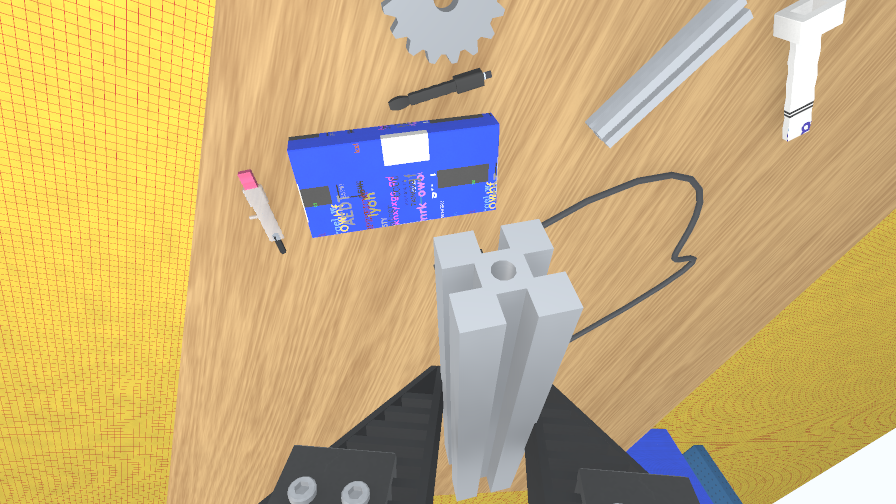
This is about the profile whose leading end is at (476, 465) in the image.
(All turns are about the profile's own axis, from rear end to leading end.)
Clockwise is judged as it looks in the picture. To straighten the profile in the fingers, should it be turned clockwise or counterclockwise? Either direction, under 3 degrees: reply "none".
Clockwise
